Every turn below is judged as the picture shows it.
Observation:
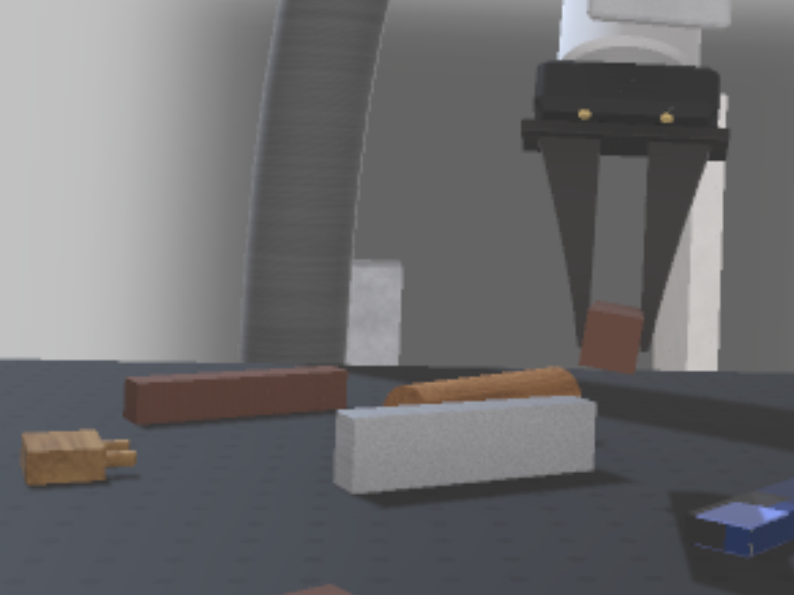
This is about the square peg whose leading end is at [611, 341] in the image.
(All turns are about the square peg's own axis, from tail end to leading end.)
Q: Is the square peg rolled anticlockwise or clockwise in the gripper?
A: Clockwise
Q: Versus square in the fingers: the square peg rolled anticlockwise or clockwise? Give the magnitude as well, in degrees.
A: Clockwise, 7°
